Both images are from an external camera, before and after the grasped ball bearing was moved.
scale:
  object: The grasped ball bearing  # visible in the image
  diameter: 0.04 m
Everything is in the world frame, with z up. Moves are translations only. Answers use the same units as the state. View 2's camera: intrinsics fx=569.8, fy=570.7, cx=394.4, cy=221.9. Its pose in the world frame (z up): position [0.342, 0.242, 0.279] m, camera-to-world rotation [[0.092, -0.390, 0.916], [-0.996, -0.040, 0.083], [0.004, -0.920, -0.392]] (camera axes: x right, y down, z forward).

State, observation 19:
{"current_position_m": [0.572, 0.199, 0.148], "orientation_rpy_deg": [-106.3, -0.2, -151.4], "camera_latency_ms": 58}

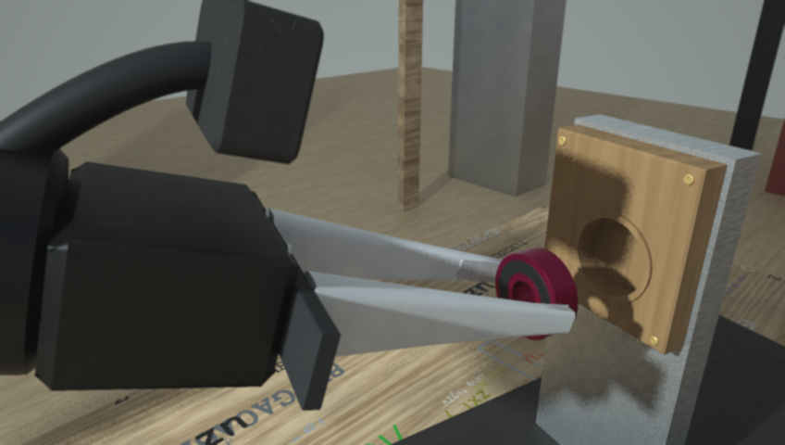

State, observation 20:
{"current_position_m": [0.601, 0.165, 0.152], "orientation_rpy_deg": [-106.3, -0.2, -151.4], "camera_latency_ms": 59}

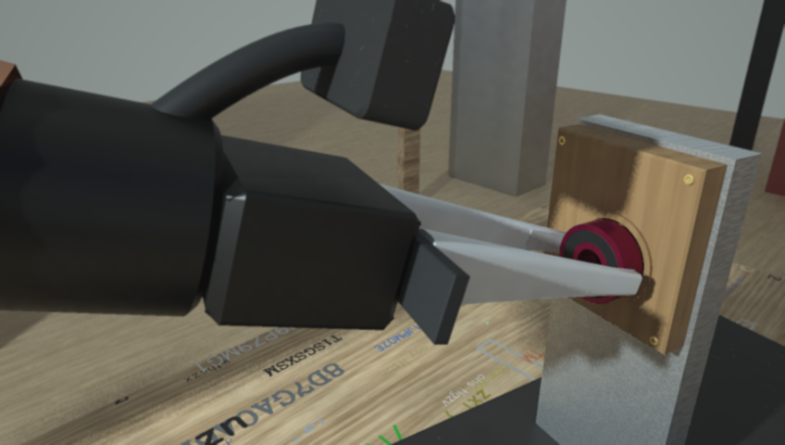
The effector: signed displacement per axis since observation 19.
[0.029, -0.034, 0.004]
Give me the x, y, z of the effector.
[0.601, 0.165, 0.152]
